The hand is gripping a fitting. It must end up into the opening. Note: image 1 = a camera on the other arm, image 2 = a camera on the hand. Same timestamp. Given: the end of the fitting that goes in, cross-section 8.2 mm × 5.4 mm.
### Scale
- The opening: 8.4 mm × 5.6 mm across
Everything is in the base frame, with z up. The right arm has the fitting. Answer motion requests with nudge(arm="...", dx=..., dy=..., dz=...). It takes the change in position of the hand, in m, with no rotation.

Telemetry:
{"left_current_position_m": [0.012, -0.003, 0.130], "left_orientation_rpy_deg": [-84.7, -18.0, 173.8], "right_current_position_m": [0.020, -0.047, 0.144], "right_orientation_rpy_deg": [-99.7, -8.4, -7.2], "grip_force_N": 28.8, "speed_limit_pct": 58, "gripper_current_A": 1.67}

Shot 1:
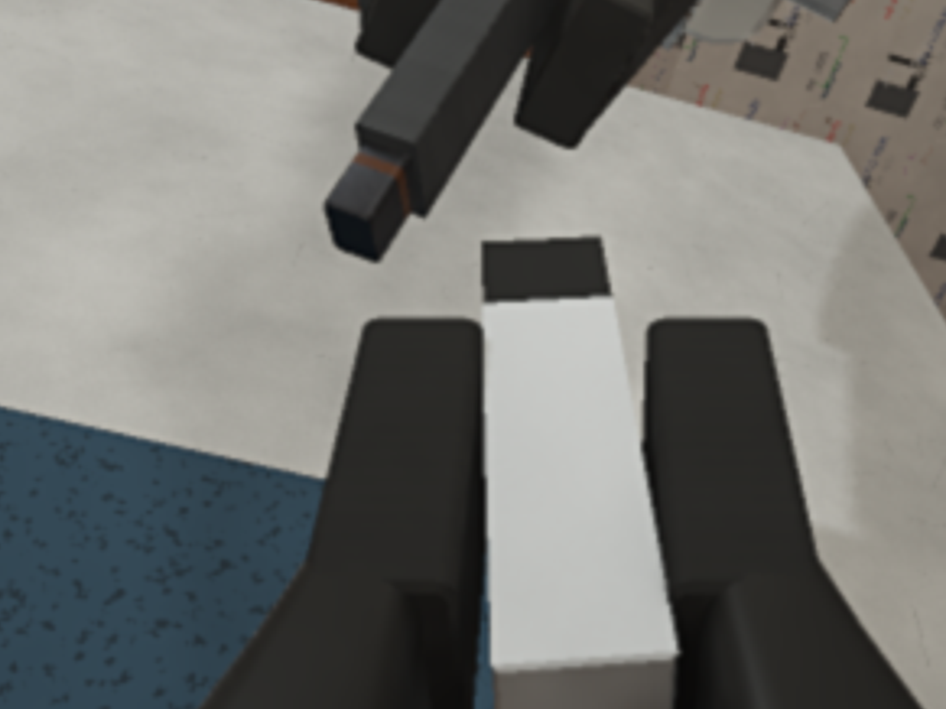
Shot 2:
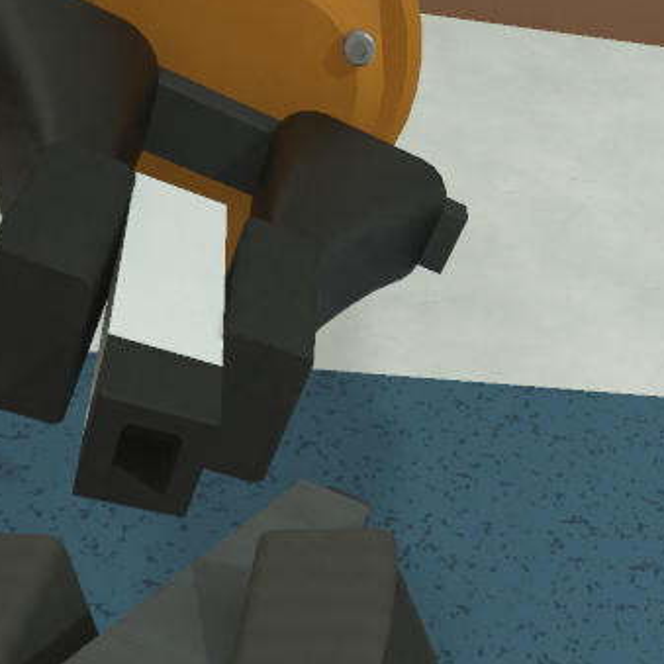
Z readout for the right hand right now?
0.144 m

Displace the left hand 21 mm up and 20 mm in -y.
nudge(arm="left", dx=0.000, dy=-0.020, dz=0.021)
